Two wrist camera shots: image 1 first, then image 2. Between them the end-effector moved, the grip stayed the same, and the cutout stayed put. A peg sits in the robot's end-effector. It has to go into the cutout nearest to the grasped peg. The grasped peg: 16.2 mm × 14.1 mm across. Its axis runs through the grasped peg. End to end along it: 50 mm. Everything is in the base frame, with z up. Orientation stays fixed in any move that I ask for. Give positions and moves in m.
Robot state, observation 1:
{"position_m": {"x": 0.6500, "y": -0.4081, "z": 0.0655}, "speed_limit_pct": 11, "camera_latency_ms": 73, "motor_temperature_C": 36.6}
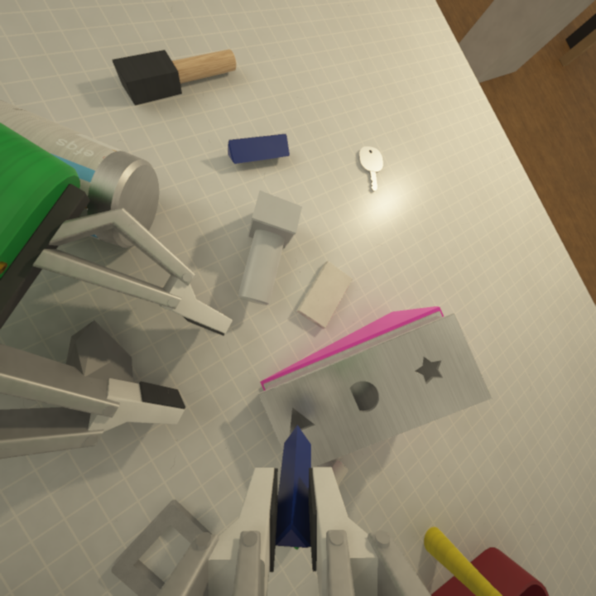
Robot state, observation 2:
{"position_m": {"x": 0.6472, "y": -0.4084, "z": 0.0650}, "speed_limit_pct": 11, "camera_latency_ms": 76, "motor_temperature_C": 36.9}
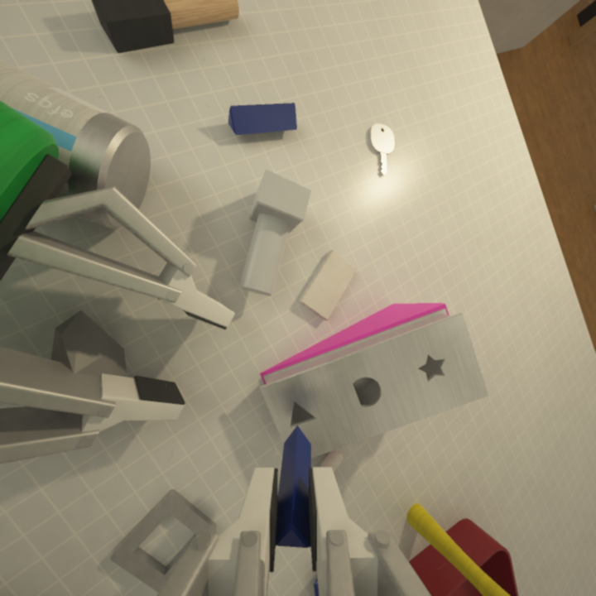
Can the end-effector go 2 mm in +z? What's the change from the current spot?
{"x": 0.0000, "y": 0.0000, "z": 0.0020}
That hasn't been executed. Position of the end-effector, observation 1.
{"x": 0.6500, "y": -0.4081, "z": 0.0655}
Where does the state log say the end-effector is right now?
{"x": 0.6472, "y": -0.4084, "z": 0.0650}
